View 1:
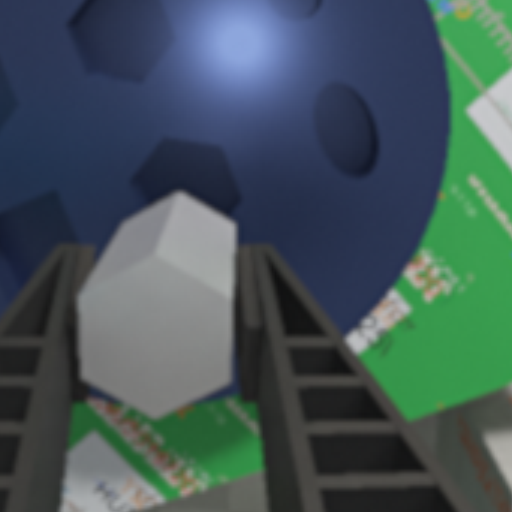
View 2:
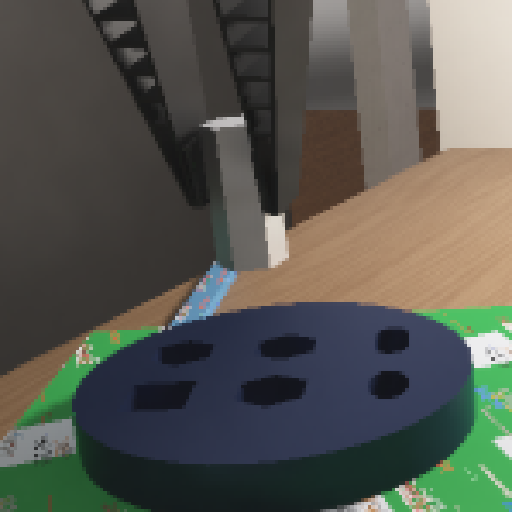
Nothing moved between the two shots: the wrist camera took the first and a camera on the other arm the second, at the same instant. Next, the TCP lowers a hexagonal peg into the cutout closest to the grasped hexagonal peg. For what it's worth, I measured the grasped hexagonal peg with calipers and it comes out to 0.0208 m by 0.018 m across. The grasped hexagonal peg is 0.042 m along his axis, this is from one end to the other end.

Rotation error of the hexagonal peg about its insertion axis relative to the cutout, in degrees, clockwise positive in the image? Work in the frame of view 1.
+22
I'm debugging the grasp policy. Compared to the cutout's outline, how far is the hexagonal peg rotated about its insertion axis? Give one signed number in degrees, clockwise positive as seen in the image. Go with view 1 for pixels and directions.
22°
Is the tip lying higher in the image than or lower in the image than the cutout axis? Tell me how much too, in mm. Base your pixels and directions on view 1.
3.6 mm lower
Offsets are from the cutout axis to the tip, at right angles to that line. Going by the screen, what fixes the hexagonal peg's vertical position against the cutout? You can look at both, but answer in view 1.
Bring it higher
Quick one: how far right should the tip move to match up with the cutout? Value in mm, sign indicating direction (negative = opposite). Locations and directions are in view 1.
-1.5
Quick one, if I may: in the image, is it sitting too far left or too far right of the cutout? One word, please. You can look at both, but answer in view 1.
right
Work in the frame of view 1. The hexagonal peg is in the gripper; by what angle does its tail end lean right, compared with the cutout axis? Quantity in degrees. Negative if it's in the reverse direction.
0
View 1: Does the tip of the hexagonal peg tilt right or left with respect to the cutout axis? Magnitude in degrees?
0 degrees
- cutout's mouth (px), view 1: [185, 190]
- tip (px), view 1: [179, 254]
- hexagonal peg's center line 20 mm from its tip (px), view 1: [169, 288]
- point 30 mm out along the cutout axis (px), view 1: [175, 218]
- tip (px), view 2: [253, 261]
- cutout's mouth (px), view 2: [271, 390]
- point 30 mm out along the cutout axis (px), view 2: [259, 297]
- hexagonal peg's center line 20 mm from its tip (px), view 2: [244, 195]
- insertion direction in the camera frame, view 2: [0.12, 0.97, 0.22]
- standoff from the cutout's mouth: 42.3 mm
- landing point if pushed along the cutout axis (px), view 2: [269, 395]
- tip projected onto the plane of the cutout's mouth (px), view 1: [192, 207]
